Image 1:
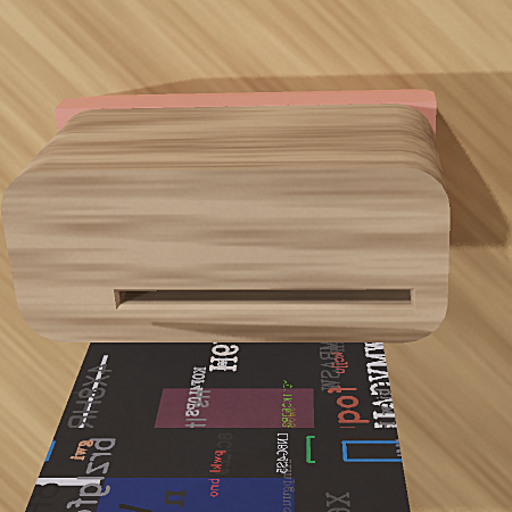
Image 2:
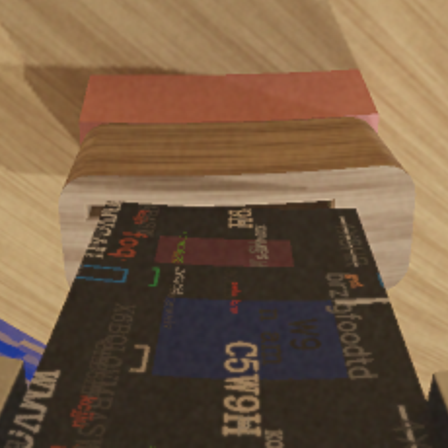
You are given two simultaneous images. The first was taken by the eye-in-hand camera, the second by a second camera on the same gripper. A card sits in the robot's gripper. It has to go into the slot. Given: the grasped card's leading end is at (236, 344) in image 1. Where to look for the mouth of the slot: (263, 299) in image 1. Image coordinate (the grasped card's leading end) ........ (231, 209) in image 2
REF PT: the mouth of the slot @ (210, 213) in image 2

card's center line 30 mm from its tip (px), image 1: (224, 451)
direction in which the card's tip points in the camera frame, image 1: [0.00, -0.37, 0.93]
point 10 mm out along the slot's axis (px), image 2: (211, 233)
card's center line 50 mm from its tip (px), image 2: (228, 350)
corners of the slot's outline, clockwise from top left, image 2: (87, 206), (332, 201), (331, 212), (87, 218)
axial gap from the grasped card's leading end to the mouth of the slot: 7.9 mm
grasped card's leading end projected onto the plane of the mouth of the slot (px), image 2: (229, 194)
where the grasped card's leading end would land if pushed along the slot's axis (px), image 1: (241, 321)
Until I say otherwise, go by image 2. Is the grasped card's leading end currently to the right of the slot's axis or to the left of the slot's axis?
right
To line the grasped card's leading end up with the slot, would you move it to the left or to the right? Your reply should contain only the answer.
left
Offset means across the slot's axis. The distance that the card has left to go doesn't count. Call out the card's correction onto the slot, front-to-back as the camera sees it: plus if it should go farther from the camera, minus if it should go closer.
+4.6 mm
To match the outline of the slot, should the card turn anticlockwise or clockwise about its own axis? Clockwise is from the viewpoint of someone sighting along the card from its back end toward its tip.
anticlockwise
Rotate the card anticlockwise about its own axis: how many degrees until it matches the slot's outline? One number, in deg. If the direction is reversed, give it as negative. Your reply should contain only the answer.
2
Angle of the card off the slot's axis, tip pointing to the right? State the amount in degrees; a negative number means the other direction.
4
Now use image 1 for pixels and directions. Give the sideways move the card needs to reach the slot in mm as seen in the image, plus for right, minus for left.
+3.2 mm
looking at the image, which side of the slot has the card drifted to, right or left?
left
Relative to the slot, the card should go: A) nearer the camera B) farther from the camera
A
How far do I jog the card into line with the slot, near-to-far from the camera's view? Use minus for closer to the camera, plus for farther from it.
-5.8 mm
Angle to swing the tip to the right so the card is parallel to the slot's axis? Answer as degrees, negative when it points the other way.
4
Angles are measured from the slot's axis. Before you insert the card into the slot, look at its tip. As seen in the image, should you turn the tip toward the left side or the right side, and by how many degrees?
The right side, 4 degrees
